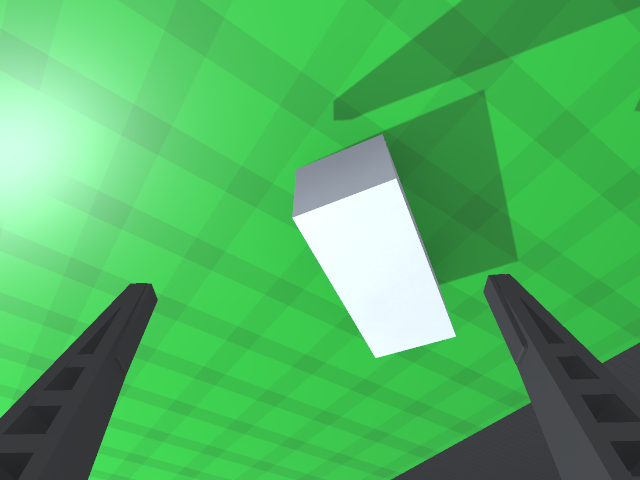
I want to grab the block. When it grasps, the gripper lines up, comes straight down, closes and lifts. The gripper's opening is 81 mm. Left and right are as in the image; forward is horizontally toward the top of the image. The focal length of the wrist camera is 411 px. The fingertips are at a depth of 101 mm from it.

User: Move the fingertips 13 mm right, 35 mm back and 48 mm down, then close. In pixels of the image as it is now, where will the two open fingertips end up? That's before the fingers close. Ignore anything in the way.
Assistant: (247, 267) and (455, 262)

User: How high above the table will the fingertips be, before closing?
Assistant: 6 mm

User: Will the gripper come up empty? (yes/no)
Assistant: no

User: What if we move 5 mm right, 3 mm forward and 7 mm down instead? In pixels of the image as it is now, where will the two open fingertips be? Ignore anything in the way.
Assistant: (181, 261) and (500, 253)

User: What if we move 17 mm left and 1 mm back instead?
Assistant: (85, 293) and (413, 285)
